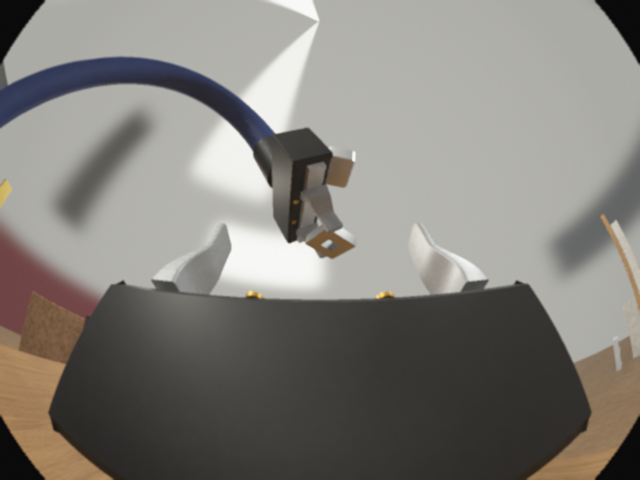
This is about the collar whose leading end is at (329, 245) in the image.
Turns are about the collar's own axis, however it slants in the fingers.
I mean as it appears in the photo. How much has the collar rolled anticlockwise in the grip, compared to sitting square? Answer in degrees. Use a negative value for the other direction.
-28
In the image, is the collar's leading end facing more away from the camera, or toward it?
toward
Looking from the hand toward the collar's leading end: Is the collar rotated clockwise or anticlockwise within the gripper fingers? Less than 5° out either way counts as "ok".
anticlockwise
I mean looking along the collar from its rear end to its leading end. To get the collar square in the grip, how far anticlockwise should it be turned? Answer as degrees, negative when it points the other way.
-28
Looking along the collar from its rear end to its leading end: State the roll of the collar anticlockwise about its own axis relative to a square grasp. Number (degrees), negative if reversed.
28
